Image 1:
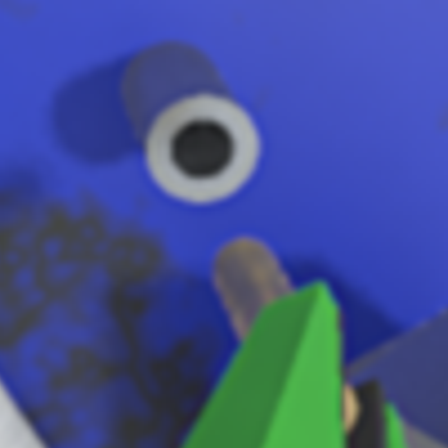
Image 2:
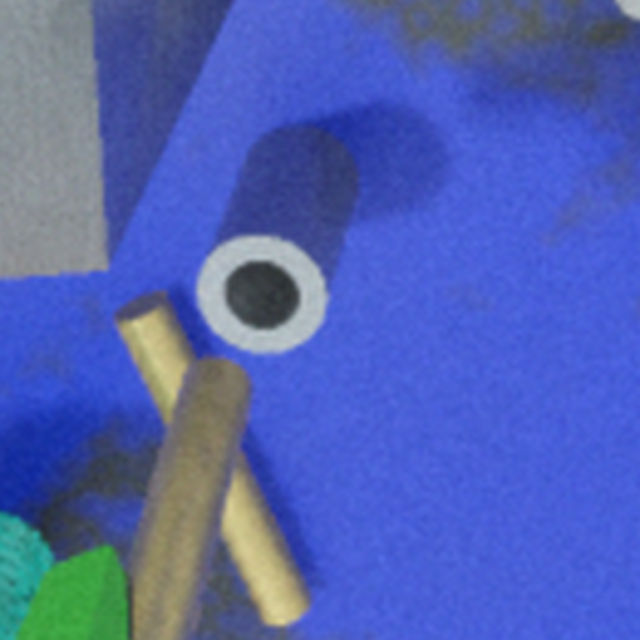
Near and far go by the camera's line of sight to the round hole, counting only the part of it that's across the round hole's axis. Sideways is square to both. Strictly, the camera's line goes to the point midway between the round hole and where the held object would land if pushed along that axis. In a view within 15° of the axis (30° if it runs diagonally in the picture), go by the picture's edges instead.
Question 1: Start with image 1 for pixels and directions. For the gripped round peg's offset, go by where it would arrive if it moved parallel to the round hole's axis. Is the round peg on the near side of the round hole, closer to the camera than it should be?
No
